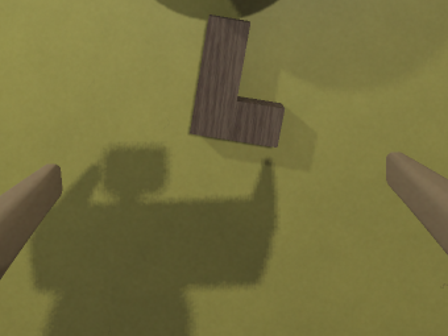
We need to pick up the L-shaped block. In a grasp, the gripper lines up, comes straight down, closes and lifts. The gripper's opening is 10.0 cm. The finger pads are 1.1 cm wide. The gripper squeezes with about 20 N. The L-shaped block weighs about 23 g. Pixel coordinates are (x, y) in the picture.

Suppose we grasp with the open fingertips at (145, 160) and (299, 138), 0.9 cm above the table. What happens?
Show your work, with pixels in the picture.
Way in: clear.
The fingers overlap it by 0.5 cm from their tips.
They only catch its edge, so the first finger pushes it aside.
Answer: A finger catches its edge, and pushes it aside.
